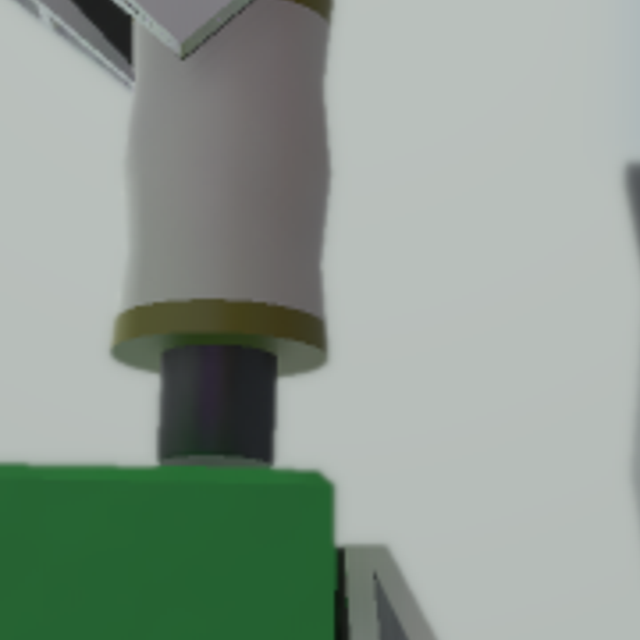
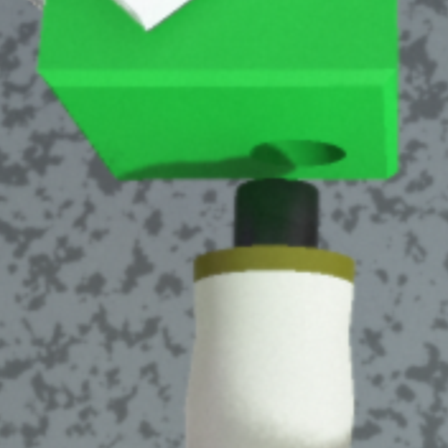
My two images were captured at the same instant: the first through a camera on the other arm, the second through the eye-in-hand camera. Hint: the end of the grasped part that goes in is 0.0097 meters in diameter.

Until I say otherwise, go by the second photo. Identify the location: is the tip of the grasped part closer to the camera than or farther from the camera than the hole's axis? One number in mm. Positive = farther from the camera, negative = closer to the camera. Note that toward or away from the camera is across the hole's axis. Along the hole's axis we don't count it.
3.0
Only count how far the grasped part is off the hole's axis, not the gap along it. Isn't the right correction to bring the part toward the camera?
Yes
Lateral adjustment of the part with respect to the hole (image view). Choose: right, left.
Right
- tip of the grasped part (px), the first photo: (215, 465)
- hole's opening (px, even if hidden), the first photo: (181, 513)
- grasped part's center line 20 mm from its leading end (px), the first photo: (224, 222)
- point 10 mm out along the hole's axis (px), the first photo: (186, 387)
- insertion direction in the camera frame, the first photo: [-0.02, 0.89, -0.46]
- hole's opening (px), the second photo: (297, 153)
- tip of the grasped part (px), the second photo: (277, 188)
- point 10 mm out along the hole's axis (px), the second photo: (295, 240)
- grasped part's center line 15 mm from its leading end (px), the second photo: (273, 320)
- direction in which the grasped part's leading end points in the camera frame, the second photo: [-0.01, -0.92, 0.39]
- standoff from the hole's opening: 3.4 mm
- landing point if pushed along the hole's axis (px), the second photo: (278, 160)
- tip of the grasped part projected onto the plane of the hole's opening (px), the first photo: (213, 509)
